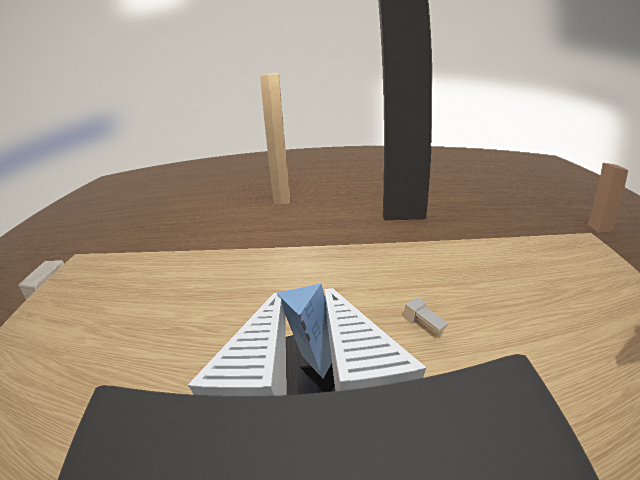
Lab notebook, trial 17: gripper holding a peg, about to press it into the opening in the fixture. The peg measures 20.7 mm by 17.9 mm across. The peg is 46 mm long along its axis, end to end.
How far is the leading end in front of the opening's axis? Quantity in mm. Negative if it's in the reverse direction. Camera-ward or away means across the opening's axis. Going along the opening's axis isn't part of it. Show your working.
Leading end at [321, 360], opening at [324, 374]
Gap along the axis ≈ 6.0 mm
Pushed straight in, it lands at [321, 367]
Its miss has a component of 7.1 px away from the viewer
Scale that way ≈ 1.45 px/mm
Offset = 7.1 / 1.45 = 4.9 mm
Final answer: -4.9
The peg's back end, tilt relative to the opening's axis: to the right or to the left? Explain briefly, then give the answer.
Leading end at [321, 360]
30 mm back along its center line: [307, 322]
If it were straight, that would be at [317, 320]
The difference has a component of 10.3 px to the left
At about 2.17 px/mm, that's 10.3 / 2.17 = 4.7 mm
Its back end leans asin(4.7 / 30) = 9° that way, so its leading end points to the right
Final answer: left
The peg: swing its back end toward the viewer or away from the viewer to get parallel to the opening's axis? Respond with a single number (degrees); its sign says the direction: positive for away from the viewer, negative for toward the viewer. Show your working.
Leading end at [321, 360]
30 mm back along its center line: [307, 322]
If it were straight, that would be at [317, 320]
The difference has a component of 0.4 px toward the viewer
At about 1.48 px/mm, that's 0.4 / 1.48 = 0.3 mm
Its back end leans asin(0.3 / 30) = 1° that way, so its leading end points away from the viewer
Final answer: 1
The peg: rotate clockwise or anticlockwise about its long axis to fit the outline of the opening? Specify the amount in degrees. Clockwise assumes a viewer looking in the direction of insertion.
anticlockwise, 4°
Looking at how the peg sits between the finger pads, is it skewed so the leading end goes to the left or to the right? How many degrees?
right, 9°
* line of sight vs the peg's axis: 39°
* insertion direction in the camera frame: [0.06, 0.88, 0.46]
